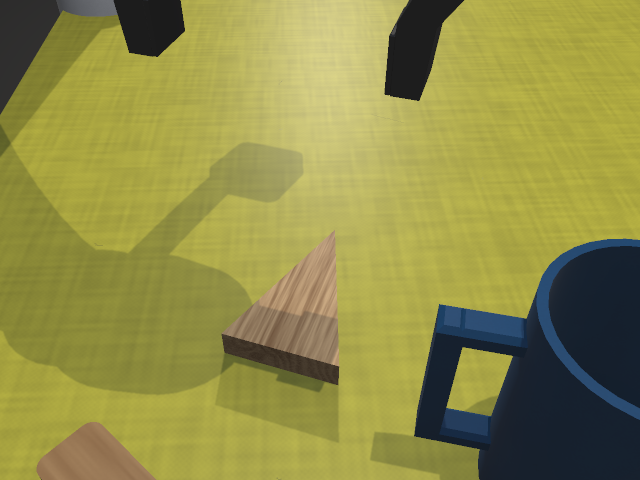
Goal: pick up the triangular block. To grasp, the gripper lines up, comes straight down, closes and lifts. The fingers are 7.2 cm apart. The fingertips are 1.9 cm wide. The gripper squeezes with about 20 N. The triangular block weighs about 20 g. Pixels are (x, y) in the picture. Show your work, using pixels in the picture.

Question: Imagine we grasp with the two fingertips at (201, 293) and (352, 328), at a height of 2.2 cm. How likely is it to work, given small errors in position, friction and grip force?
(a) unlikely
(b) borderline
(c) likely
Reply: Way in: clear.
Between the pads: nothing. They close 0.7 cm short of it.
Answer: a
